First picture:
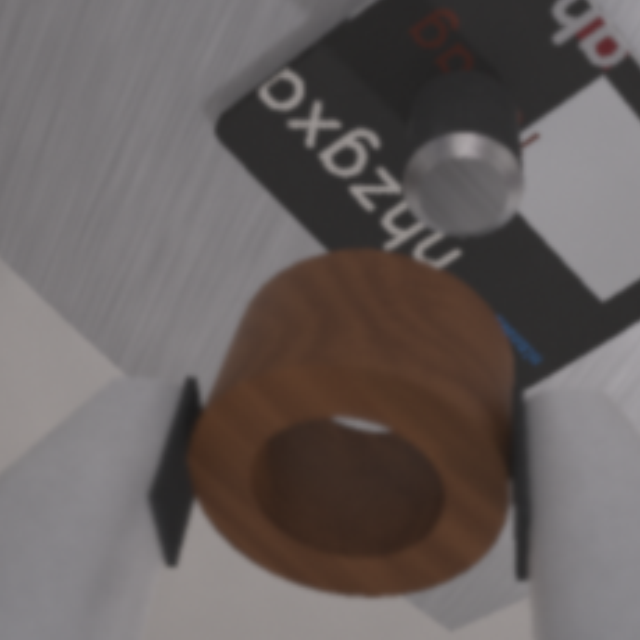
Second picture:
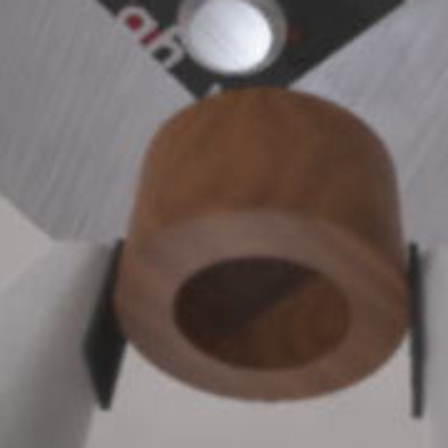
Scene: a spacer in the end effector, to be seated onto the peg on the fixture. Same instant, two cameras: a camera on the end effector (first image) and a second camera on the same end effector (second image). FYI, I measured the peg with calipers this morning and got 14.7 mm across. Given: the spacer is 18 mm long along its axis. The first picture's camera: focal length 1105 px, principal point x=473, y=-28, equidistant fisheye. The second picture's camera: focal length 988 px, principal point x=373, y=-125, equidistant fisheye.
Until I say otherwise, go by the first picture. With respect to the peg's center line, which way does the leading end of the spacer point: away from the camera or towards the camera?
Away
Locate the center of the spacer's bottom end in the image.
x=373, y=367
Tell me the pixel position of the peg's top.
x=463, y=195
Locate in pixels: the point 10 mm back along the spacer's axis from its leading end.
x=359, y=433
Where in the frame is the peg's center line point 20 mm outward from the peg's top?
x=461, y=294
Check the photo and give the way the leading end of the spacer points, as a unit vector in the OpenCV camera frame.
[0.05, -0.27, 0.96]
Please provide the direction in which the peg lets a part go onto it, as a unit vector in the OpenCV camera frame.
[0.00, -0.34, 0.94]
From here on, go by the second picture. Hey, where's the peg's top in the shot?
x=229, y=35
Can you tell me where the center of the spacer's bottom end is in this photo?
x=268, y=188
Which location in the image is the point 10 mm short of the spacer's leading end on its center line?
x=265, y=257
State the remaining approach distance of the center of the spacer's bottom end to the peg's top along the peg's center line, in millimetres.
32.4 mm
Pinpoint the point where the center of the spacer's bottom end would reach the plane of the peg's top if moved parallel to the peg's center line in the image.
x=291, y=37
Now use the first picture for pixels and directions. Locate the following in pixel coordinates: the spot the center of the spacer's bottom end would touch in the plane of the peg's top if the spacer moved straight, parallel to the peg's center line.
x=394, y=192
